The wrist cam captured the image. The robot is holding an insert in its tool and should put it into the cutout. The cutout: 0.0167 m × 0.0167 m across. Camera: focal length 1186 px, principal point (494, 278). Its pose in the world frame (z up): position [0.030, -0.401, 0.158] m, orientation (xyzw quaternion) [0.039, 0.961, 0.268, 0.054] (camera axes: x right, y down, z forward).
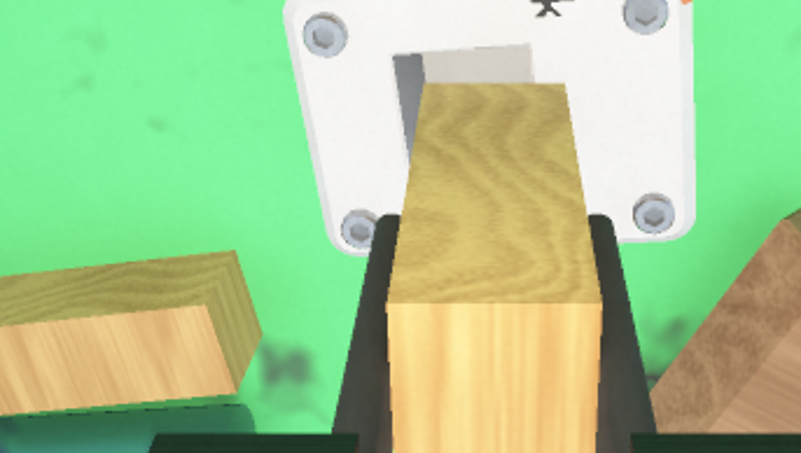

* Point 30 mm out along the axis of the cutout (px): (437, 232)
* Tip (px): (494, 148)

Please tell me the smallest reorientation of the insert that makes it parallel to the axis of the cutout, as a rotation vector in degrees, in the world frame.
[-3, 5, 0]

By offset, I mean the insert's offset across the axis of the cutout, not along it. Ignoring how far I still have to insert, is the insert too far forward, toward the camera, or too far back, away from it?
It's too far forward.

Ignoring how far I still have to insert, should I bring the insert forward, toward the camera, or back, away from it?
I should bring it back.

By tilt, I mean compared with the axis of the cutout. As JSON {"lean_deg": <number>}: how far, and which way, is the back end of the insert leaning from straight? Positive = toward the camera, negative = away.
{"lean_deg": 4.9}

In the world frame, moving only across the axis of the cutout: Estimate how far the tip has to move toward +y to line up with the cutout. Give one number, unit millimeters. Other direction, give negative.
0
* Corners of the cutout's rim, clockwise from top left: (391, 57), (527, 47), (539, 172), (410, 179)

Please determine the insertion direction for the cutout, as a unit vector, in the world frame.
[0.00, 0.00, -1.00]
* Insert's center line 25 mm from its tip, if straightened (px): (473, 255)

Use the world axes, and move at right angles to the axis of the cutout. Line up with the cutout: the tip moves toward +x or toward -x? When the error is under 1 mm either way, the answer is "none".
+x
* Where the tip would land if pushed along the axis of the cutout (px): (501, 114)
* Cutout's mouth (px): (467, 115)

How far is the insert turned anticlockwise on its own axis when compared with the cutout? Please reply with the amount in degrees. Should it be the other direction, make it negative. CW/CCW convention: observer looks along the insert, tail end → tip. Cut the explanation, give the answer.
-5.9

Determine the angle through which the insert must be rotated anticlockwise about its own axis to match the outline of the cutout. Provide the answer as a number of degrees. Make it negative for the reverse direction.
5.9
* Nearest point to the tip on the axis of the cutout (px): (458, 149)
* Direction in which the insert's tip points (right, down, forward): [0.00, -0.46, 0.89]
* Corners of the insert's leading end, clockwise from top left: (423, 82), (564, 82), (561, 211), (427, 211)

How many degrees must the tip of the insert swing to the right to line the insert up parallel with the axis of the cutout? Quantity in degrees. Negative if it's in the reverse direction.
3.8

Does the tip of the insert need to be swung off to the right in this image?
Yes.
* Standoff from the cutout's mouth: 10 mm
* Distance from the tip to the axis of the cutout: 4 mm
